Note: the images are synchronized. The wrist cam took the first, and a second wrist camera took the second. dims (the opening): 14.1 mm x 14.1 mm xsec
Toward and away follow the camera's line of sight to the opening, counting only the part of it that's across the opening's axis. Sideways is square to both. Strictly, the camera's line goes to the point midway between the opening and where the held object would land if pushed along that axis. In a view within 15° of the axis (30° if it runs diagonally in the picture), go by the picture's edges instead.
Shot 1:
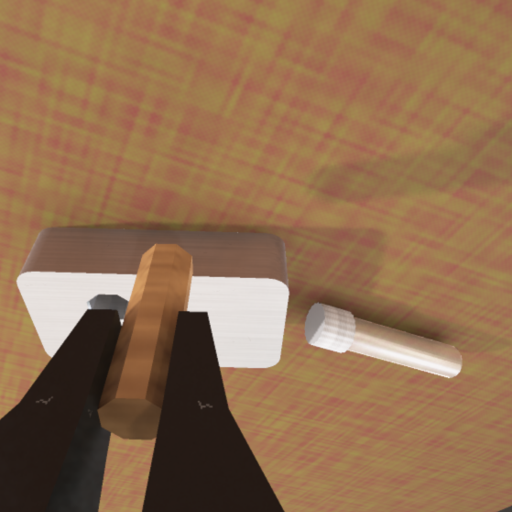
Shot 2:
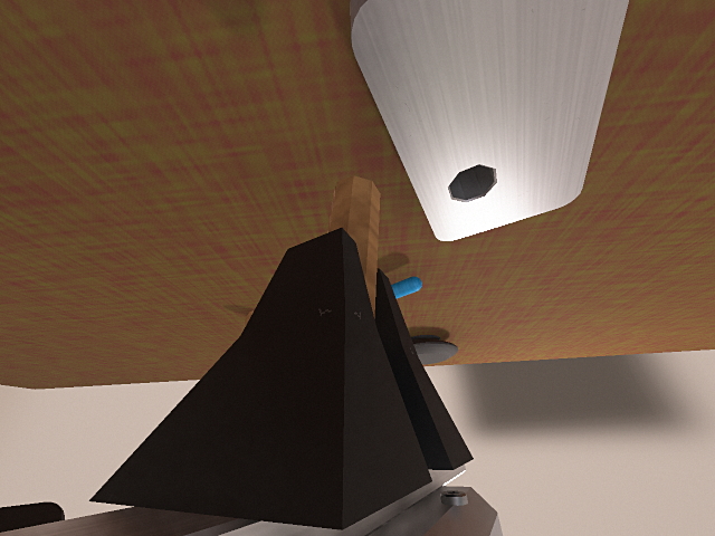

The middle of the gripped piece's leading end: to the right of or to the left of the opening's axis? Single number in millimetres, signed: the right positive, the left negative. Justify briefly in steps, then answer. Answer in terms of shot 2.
Tip at (356, 194), opening at (472, 184)
Gap along the axis ≈ 8.0 mm
Pushed straight in, it lands at (355, 177)
Its miss has a component of 112.2 px to the left
Scale that way ≈ 3.14 px/mm
Offset = 112.2 / 3.14 = 35.7 mm
Answer: -35.7
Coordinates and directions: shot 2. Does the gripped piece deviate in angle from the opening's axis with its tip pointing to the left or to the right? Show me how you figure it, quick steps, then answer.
Tip at (356, 194)
10 mm back along its center line: (353, 219)
If it were straight, that would be at (357, 218)
The difference has a component of 4.2 px to the left
At about 3.37 px/mm, that's 4.2 / 3.37 = 1.2 mm
Its tail end leans asin(1.2 / 10) = 7° that way, so its tip points to the right
Answer: right
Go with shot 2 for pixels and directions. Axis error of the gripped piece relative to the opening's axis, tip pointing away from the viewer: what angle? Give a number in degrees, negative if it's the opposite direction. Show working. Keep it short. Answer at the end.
Tip at (356, 194)
10 mm back along its center line: (353, 219)
If it were straight, that would be at (357, 218)
The difference has a component of 0.6 px away from the viewer
At about 2.52 px/mm, that's 0.6 / 2.52 = 0.2 mm
Its tail end leans asin(0.2 / 10) = 1° that way, so its tip points toward the viewer
Answer: -1
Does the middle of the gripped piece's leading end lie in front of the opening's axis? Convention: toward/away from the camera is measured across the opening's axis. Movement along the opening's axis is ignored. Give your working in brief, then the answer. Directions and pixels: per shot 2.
Shot 2: tip at (356, 194), opening at (472, 184)
Shot 1: tip at (168, 263), opening at (111, 308)
Let g be the gap along the axis, d the offset away from shot 2's camera, and s the offset to the right in shot 2
s ≈ -35.7 mm
In shot 2 it looks -12.1 mm out along the axis: 0.72 g + 0.67 d + 0.17 s = -12.1
In shot 1 it looks 11.7 mm across the axis (right is positive): -0.99 d + 0.16 s = 11.7
Solving: g = 8.0 mm, d = -17.6 mm
Answer: yes
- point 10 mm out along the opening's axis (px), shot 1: (103, 335)
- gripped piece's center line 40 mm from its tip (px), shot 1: (138, 399)
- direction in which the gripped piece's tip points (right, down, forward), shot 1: [0.04, -0.51, 0.86]
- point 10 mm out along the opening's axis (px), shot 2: (480, 206)
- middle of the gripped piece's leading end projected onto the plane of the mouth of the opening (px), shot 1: (171, 241)
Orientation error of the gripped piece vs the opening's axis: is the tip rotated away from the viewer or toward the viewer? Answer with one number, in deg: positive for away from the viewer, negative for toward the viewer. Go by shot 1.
+7
